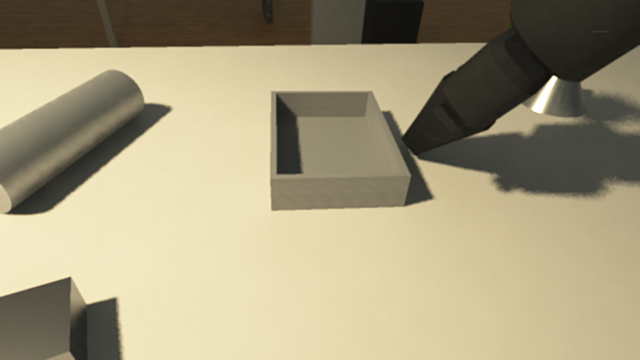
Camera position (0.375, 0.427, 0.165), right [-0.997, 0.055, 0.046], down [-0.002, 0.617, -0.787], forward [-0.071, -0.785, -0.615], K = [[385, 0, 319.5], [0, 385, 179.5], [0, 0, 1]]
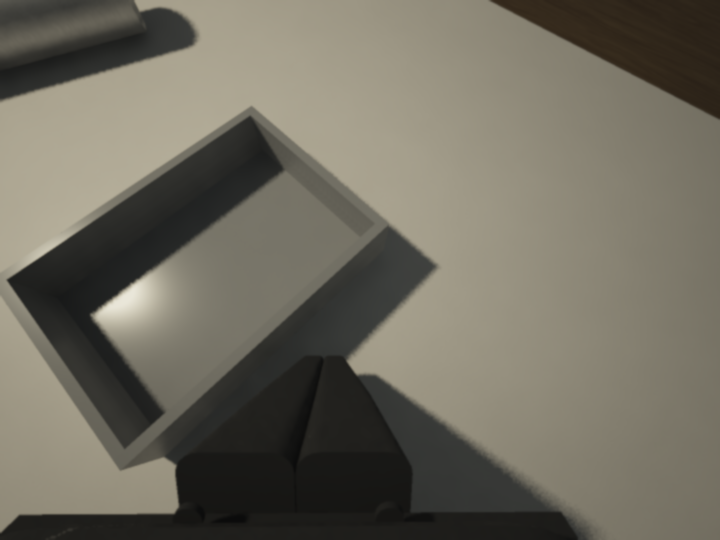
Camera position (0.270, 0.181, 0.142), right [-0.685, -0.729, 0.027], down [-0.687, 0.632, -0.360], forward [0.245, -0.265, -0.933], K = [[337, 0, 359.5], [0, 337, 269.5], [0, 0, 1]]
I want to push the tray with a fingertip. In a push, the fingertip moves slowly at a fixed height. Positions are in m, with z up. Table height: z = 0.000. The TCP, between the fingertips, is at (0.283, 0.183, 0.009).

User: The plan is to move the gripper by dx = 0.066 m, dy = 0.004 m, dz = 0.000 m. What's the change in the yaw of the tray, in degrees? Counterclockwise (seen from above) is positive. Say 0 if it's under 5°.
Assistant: 0

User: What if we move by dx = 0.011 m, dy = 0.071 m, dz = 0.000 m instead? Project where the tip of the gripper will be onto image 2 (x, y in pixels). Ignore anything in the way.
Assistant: (139, 501)

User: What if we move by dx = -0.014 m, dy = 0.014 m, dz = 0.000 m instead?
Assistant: (321, 432)
